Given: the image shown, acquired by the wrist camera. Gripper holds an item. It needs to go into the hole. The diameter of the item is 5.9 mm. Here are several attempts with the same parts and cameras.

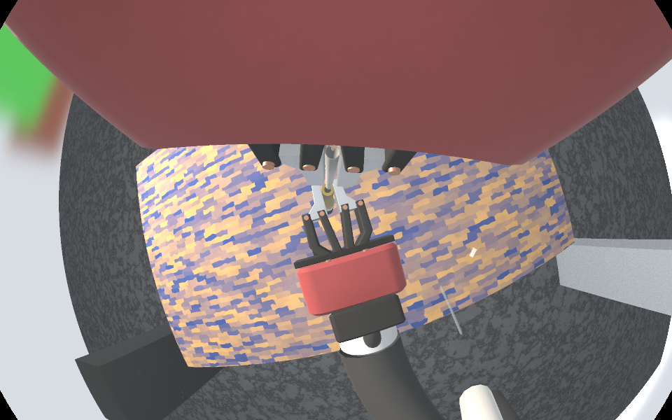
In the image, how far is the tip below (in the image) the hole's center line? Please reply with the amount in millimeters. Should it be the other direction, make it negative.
-2.1
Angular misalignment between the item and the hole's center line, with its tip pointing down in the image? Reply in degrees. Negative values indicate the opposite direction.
-7.9
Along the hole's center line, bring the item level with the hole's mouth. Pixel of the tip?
(328,187)

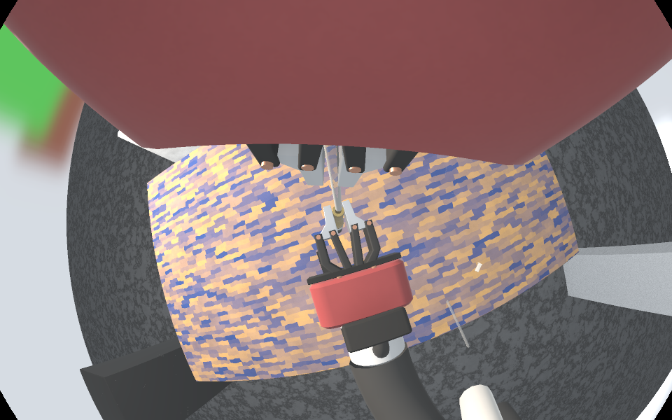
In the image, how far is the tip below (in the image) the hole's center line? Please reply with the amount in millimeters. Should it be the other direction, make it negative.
2.6
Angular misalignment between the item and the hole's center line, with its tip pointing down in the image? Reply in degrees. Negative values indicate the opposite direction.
-0.9
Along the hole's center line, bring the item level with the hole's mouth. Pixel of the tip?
(338,213)

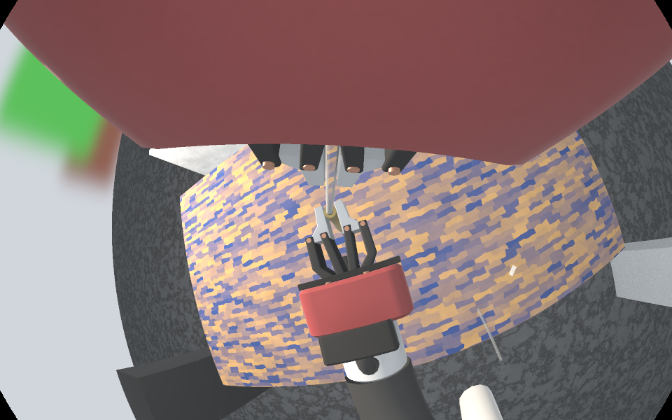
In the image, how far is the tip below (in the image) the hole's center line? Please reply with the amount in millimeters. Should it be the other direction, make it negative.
1.4
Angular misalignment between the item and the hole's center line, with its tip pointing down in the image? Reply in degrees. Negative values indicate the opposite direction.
-1.4
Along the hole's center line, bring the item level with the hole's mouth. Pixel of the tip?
(331,213)

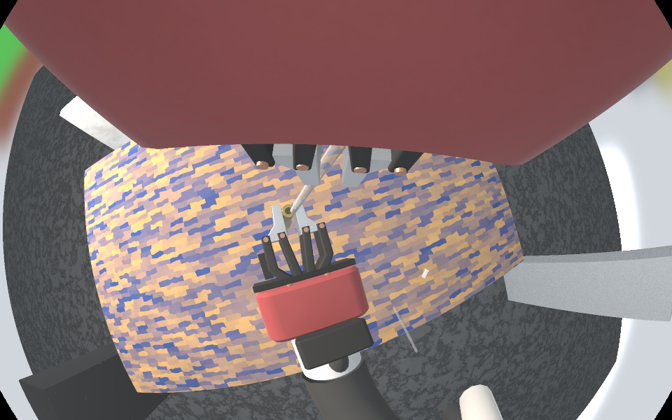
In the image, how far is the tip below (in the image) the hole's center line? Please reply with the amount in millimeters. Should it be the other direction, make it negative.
0.1
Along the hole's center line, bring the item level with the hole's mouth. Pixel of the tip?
(293,211)

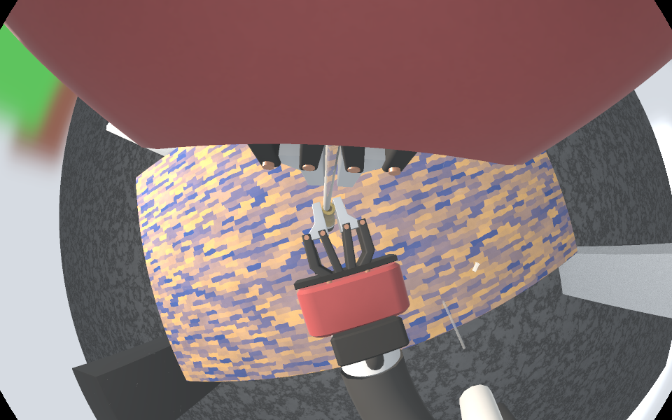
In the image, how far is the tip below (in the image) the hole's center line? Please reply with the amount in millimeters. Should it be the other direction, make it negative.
-0.8
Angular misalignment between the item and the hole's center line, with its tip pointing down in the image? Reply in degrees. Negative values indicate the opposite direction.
0.0
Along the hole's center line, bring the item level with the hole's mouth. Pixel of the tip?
(326,207)

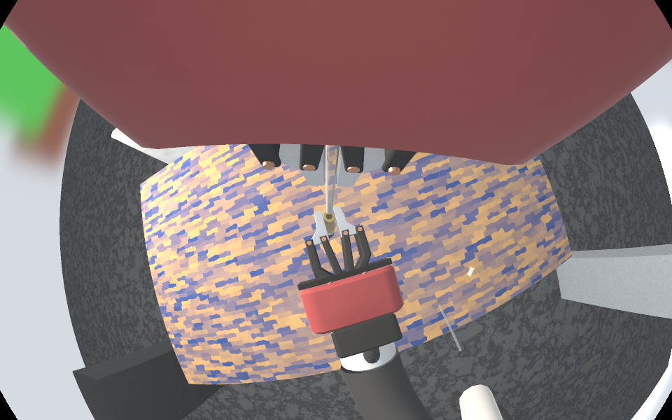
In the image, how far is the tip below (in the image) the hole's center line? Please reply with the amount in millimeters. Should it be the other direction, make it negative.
0.0
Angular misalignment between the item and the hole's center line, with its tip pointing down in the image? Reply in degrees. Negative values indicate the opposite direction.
0.0
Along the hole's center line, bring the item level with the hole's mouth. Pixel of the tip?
(329,216)

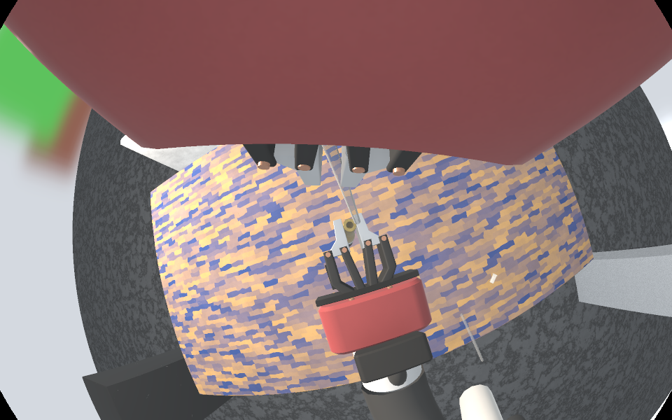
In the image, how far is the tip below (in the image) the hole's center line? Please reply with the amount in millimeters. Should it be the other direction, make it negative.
-2.6
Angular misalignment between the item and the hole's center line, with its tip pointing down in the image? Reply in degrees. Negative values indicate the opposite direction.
3.8
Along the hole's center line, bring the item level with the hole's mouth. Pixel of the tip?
(356,222)

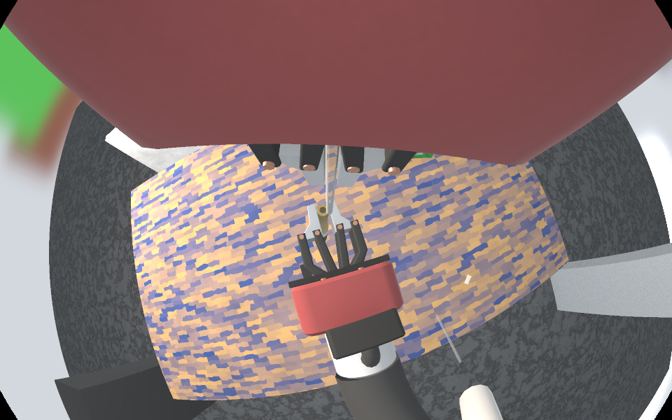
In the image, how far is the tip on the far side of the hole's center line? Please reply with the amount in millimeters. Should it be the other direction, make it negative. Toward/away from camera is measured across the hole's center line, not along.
-4.3
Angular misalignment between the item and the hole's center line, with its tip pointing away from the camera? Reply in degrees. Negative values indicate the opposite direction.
5.5
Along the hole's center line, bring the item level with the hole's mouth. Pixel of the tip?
(328,215)
